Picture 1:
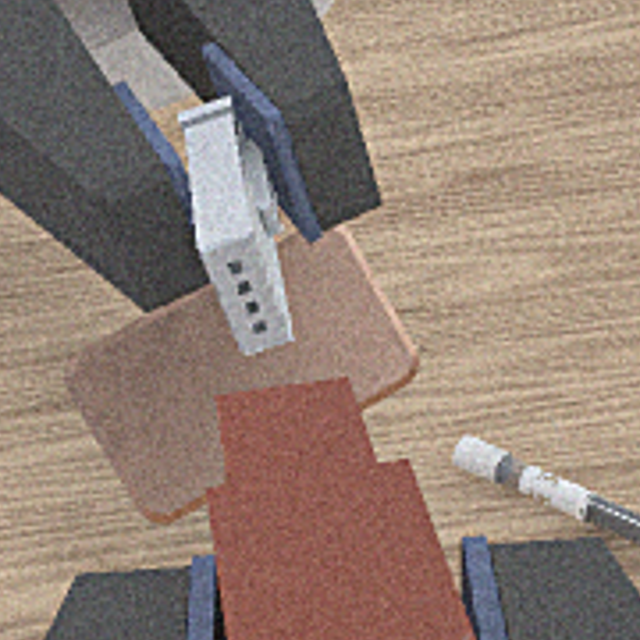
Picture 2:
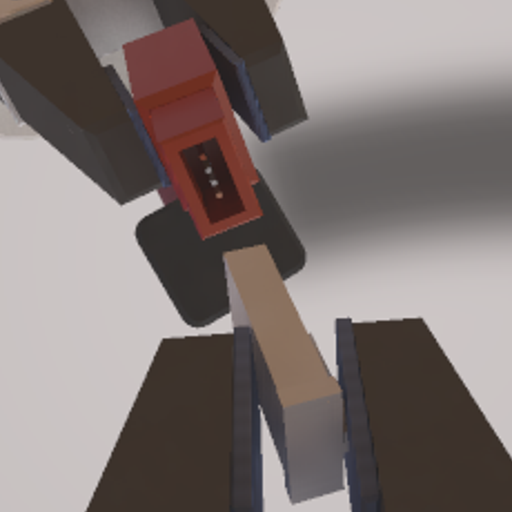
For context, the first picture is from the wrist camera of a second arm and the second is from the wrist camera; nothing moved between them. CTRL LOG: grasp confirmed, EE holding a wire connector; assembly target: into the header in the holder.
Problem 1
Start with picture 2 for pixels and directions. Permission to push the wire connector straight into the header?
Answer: Not yet. Swing the wire connector's tail end 2° left and 3° to the near side, pivoting on its leading end. Roll it 14° counterclockwise, as seen from its tail end. Move the wire connector 0.24 cm to the near side. Then guide it straight in.
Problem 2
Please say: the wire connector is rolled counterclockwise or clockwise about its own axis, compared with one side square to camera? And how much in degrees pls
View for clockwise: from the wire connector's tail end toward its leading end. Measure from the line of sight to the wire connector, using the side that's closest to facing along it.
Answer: 13° clockwise
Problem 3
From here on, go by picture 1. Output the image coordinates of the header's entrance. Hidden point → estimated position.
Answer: [290, 474]
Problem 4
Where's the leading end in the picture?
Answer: [247, 298]
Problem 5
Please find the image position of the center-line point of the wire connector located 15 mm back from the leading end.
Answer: [233, 208]
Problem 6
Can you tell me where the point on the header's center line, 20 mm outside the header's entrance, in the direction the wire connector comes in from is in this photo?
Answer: [254, 327]
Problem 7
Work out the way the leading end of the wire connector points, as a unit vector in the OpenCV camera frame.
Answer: [0.16, 0.62, -0.77]
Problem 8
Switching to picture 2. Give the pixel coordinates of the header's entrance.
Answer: [213, 182]
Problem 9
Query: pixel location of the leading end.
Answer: [248, 288]
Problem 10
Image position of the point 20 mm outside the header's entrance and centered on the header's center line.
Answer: [242, 267]
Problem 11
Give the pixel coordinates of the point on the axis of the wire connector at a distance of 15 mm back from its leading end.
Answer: [286, 381]
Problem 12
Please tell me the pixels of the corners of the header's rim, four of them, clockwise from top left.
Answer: [178, 151], [215, 136], [246, 210], [210, 224]
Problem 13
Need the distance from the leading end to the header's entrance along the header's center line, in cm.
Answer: 2.06
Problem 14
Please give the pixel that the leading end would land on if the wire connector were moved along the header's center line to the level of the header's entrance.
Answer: [217, 198]
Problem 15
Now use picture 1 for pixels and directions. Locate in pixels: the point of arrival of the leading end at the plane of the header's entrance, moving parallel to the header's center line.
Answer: [283, 447]
